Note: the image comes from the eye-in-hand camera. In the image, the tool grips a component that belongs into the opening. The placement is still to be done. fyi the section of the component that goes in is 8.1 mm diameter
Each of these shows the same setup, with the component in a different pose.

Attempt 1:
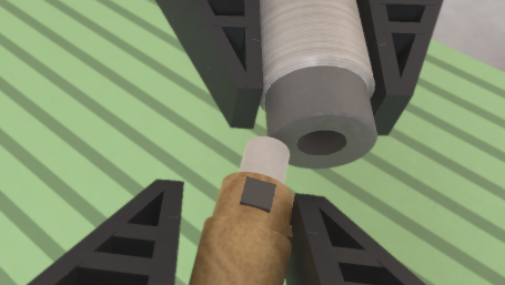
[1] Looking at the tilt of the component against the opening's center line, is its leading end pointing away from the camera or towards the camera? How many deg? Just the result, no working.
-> Away, 5°
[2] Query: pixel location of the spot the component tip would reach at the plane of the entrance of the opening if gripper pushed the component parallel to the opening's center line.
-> [267, 142]
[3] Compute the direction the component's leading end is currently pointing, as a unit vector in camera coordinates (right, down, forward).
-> [0.33, -0.75, 0.57]
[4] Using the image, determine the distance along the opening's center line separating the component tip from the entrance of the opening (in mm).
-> 1.3 mm

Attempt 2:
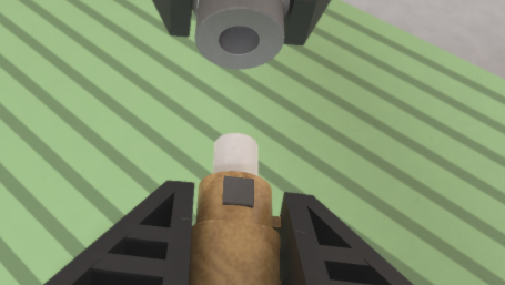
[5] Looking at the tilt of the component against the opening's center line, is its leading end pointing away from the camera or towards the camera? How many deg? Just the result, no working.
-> 0°
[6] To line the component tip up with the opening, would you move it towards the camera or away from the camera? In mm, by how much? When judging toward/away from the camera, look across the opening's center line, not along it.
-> 0.0 mm
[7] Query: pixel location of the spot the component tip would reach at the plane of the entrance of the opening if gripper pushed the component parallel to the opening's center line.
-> [238, 40]
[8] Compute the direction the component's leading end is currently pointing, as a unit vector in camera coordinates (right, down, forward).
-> [0.14, -0.78, 0.61]
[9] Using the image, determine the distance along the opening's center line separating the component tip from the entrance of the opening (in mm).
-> 27.6 mm

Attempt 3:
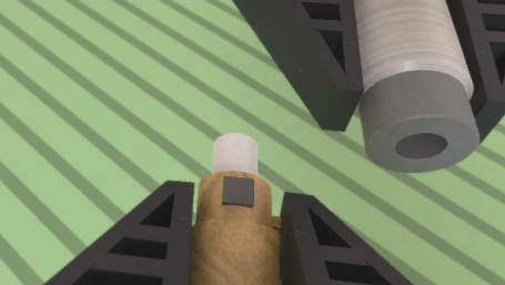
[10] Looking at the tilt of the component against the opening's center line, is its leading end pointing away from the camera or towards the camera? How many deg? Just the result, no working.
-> 0°
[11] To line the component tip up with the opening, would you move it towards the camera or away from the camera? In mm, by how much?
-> Away, 11.1 mm
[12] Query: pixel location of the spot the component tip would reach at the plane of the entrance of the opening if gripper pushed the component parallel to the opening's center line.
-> [235, 126]
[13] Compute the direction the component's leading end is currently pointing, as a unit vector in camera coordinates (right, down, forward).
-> [0.13, -0.78, 0.61]
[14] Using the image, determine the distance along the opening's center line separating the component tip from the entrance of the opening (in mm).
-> 4.2 mm

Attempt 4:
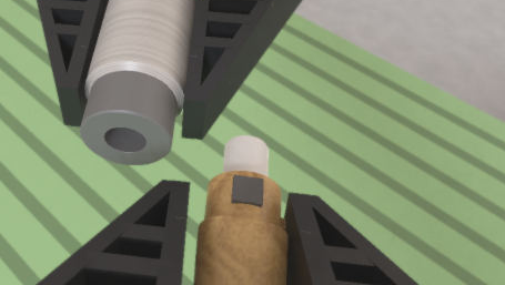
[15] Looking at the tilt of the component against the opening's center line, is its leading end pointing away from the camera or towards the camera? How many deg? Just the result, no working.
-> Away, 2°
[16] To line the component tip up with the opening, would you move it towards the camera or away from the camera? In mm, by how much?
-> Away, 7.1 mm
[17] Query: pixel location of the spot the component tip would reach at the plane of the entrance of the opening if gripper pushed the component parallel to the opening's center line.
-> [246, 134]
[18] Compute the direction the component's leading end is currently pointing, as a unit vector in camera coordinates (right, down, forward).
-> [0.18, -0.74, 0.65]
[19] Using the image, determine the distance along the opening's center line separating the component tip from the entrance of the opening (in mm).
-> 3.1 mm
